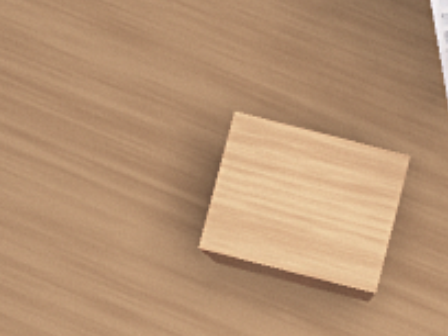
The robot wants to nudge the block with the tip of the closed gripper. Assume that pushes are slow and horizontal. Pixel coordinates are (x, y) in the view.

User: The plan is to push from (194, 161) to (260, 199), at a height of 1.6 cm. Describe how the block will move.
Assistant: It slides along with almost no turn.
